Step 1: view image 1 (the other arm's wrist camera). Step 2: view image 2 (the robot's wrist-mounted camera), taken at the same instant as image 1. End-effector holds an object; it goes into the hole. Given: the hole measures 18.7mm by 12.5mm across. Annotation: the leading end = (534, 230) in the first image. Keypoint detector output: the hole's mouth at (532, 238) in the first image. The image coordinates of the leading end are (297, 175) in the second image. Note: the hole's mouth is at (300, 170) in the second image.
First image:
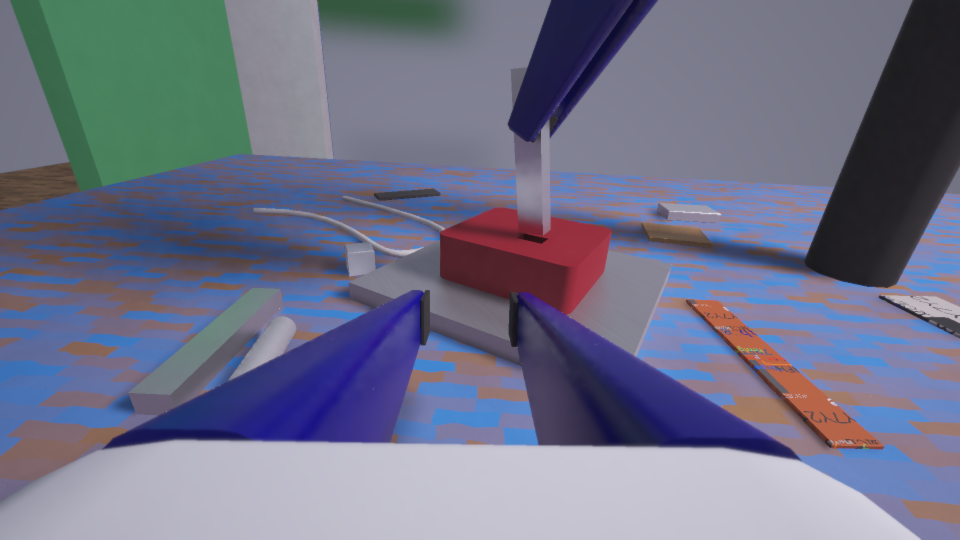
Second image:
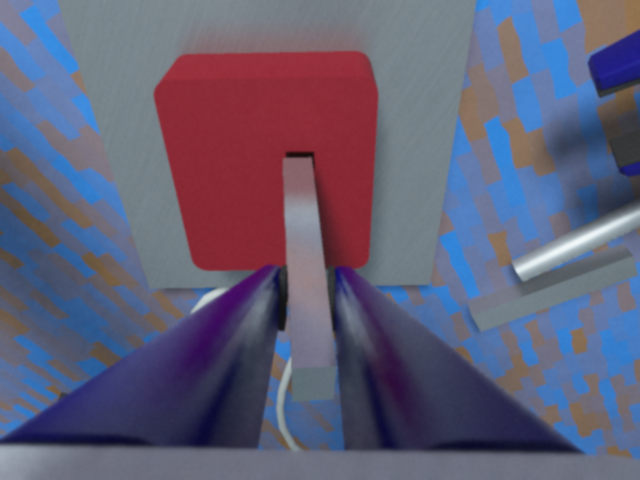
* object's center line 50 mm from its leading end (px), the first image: (532, 156)
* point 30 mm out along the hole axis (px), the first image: (536, 195)
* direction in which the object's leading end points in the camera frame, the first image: [0.09, 0.90, 0.42]
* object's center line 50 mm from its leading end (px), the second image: (303, 257)
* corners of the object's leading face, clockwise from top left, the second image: (282, 158), (311, 157), (310, 192), (283, 192)
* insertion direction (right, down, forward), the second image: [0.00, -0.61, 0.79]
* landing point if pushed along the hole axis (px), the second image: (297, 169)
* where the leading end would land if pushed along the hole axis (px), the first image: (533, 237)
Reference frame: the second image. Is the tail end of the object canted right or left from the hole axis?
right
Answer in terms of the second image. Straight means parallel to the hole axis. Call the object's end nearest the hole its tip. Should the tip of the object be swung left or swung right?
It should be swung right.
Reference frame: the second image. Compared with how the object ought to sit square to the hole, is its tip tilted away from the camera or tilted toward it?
Toward it
